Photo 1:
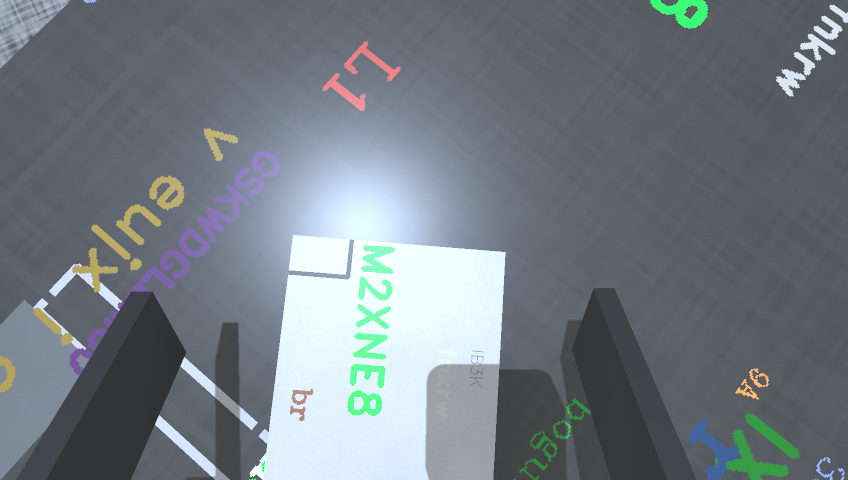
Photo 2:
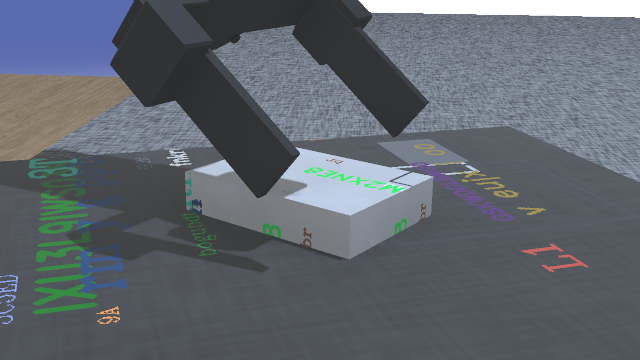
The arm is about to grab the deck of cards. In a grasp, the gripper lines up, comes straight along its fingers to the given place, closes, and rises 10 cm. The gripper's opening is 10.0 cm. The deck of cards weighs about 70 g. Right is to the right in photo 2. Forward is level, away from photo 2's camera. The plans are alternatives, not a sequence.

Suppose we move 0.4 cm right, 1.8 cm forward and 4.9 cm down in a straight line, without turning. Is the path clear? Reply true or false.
false

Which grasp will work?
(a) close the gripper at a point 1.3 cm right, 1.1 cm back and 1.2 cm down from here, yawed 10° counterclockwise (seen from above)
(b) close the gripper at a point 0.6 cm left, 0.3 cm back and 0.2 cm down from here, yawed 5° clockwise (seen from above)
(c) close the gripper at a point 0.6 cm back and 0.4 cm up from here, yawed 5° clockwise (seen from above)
(a)

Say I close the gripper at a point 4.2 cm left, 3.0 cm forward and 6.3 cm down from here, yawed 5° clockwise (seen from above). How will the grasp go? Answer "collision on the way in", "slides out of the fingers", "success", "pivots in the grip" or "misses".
collision on the way in

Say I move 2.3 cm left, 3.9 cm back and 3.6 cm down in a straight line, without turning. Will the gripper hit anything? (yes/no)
yes
